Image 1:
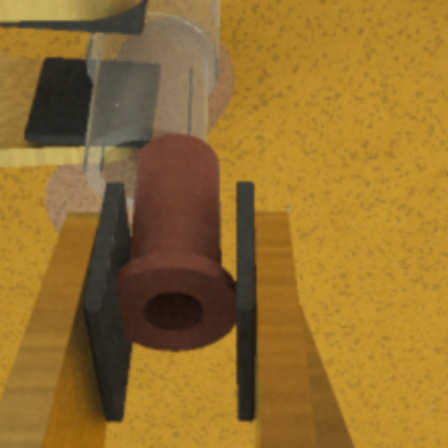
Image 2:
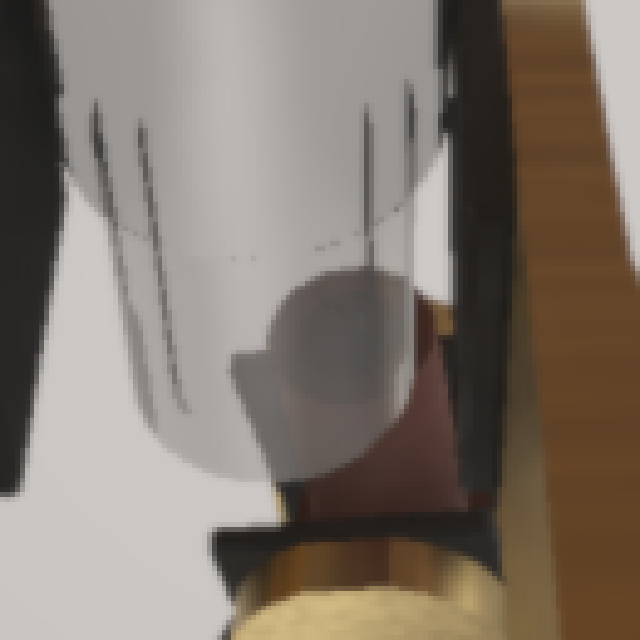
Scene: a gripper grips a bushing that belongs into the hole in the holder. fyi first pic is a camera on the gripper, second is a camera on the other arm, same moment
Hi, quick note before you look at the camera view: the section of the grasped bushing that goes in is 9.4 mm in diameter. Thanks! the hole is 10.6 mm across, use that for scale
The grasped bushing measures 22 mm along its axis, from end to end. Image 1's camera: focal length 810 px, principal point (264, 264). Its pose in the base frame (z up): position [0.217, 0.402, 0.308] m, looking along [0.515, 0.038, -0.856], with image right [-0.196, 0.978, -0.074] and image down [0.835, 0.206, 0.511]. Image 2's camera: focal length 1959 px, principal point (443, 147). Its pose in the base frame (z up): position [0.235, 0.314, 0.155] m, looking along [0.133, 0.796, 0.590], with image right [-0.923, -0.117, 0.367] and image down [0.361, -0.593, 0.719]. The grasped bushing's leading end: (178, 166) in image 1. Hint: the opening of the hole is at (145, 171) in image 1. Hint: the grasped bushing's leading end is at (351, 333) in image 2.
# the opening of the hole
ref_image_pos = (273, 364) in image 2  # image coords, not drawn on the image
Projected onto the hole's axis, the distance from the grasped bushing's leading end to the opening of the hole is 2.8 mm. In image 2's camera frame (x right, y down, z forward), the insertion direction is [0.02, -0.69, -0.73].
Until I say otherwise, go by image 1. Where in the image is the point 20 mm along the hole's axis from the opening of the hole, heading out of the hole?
(134, 311)

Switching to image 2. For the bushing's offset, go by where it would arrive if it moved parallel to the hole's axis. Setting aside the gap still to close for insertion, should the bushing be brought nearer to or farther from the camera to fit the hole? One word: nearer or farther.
nearer

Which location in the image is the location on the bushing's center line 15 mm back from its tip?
(384, 483)

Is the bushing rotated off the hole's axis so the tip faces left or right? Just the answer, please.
Left

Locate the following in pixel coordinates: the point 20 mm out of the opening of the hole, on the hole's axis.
(289, 568)

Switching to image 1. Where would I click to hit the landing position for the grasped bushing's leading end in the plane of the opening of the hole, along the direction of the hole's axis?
(179, 148)

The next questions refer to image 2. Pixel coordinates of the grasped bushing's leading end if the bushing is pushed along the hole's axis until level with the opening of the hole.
(350, 301)

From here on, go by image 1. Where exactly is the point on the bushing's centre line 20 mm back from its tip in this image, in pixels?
(174, 299)

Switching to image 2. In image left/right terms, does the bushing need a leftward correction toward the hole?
Yes

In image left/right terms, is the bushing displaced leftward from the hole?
No

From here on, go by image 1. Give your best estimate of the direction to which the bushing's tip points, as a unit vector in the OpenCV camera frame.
[-0.05, -0.73, 0.68]
